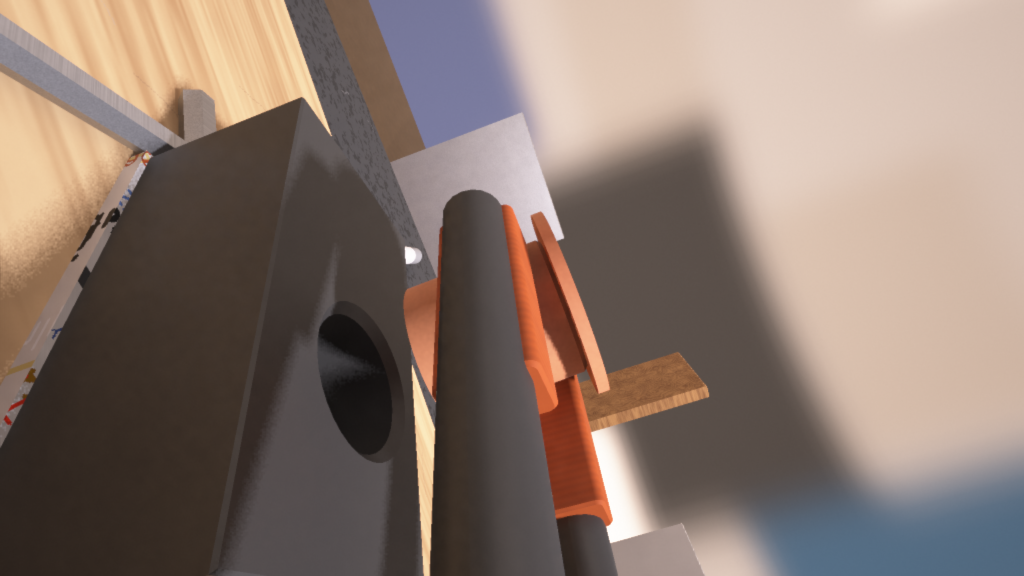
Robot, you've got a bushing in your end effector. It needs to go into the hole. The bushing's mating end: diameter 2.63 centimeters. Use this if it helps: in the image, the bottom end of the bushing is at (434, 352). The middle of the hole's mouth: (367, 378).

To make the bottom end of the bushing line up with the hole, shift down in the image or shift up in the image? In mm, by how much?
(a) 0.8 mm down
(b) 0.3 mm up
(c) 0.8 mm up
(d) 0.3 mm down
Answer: a
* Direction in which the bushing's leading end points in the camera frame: [-0.93, 0.35, 0.05]

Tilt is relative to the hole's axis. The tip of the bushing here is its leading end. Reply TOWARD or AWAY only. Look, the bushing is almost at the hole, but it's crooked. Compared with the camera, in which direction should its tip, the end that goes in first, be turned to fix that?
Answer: AWAY

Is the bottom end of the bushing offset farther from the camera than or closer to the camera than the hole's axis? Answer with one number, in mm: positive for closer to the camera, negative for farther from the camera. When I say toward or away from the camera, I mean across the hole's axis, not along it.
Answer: -0.9

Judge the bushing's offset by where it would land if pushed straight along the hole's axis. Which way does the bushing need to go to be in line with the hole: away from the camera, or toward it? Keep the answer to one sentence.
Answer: It needs to go toward the camera.
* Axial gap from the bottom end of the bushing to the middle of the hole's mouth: 14.0 mm
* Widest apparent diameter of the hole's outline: 145 px
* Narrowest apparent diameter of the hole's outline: 67 px
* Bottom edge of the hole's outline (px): (388, 448)

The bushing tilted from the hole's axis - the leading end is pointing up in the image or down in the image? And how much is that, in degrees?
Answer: Down, 2°
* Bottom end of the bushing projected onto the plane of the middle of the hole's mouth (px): (367, 374)
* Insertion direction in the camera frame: [-0.94, 0.32, 0.10]
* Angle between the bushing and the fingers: 96°
